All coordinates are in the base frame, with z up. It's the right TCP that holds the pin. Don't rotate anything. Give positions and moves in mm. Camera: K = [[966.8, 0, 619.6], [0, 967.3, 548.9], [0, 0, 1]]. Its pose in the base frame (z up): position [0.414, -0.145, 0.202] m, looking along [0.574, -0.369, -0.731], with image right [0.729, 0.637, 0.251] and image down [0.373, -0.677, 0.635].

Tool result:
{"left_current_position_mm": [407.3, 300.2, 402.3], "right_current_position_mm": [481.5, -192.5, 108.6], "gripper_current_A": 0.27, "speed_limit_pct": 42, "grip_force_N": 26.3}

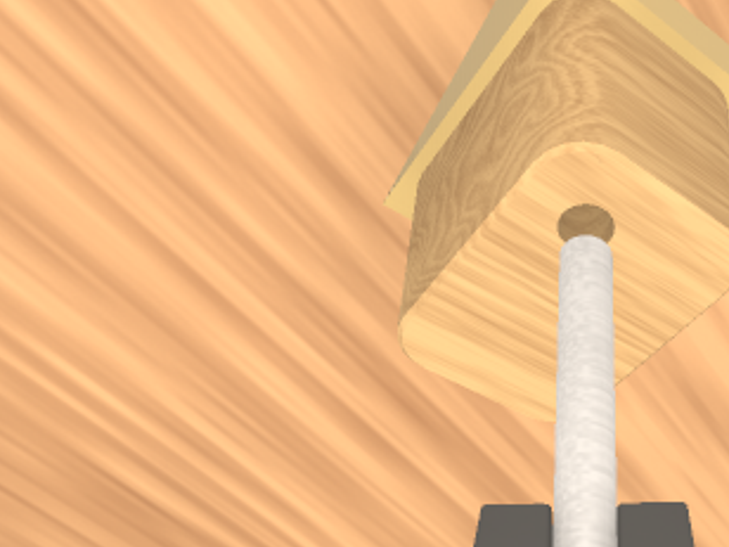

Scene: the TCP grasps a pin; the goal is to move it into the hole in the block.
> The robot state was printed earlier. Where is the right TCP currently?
[481.5, -192.5, 108.6]
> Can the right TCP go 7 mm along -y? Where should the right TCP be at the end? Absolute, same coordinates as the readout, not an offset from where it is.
[481.5, -199.5, 108.6]
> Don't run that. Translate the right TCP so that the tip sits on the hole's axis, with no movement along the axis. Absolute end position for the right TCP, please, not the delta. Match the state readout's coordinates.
[481.5, -192.5, 108.6]
